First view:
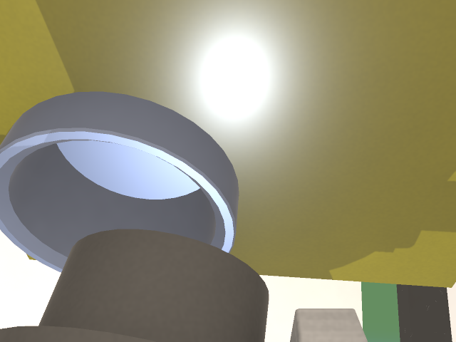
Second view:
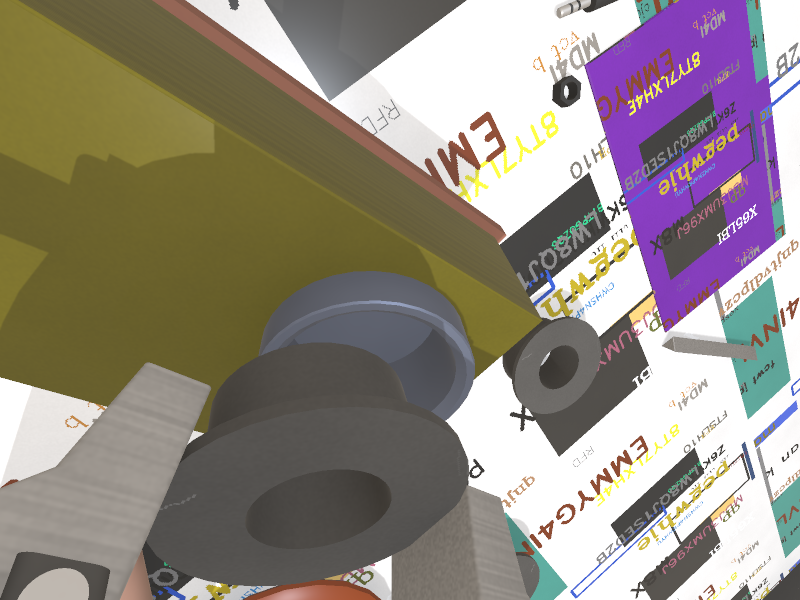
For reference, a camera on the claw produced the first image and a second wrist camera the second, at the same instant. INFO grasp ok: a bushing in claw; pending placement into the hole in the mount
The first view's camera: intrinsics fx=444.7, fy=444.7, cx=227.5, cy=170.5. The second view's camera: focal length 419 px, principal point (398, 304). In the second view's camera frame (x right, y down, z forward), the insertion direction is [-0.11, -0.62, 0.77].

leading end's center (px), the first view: (168, 283)
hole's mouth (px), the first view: (111, 225)
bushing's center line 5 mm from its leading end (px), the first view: (161, 311)
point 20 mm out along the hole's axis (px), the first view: (79, 323)
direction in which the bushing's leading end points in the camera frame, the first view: [0.16, -0.76, 0.63]
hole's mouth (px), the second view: (368, 387)
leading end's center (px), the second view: (312, 413)
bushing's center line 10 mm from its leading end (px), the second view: (316, 460)
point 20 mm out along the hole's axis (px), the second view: (373, 472)
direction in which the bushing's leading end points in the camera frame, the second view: [-0.23, -0.59, 0.78]
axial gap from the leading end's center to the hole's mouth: 11.7 mm
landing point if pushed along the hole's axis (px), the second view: (315, 367)
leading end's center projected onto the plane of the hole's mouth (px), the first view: (179, 230)

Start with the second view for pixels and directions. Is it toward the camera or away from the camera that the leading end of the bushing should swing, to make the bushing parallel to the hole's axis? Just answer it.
toward

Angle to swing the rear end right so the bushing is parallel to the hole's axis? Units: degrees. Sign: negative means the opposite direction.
-7

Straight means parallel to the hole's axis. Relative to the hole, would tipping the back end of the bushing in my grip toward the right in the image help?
No

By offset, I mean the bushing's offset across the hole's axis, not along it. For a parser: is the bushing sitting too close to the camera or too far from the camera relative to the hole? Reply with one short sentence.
It is too close to the camera.

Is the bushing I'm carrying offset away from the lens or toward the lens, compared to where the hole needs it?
It's offset toward the lens.

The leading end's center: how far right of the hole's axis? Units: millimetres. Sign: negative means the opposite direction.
-11.1
